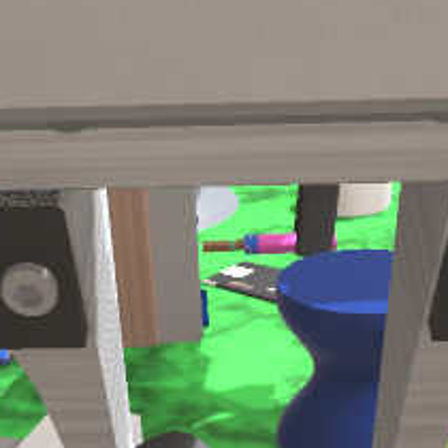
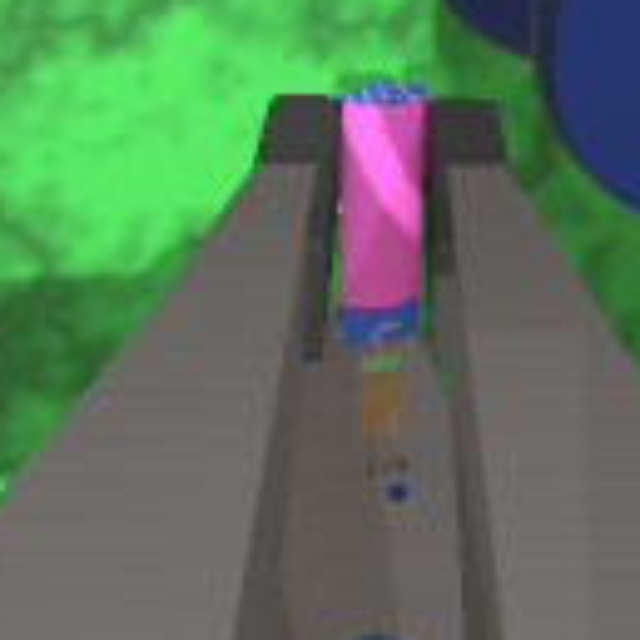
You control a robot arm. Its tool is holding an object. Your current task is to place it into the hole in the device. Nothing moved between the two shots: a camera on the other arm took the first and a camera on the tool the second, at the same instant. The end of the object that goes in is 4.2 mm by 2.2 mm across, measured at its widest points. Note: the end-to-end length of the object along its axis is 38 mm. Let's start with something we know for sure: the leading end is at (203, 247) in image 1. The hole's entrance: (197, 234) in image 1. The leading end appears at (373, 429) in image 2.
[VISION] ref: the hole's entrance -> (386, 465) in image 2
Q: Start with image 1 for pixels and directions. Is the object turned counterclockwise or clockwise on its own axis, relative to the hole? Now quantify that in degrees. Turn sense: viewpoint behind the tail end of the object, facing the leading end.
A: Unclear from this view: probably between 7.0° clockwise and 26.0° counterclockwise. I'd look again from closer, or from another side.

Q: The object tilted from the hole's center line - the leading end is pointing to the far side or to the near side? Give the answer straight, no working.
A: Far side

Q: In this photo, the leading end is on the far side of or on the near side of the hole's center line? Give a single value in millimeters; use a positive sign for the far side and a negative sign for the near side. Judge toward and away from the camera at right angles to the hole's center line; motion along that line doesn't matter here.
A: +1.6

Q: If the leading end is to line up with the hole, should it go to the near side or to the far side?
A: Near side
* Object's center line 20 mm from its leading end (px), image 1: (271, 243)
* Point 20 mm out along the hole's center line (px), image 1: (266, 231)
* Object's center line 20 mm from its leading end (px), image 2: (379, 258)
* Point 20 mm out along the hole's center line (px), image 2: (384, 291)
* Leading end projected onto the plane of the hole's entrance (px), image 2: (374, 441)
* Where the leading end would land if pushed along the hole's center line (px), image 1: (198, 247)
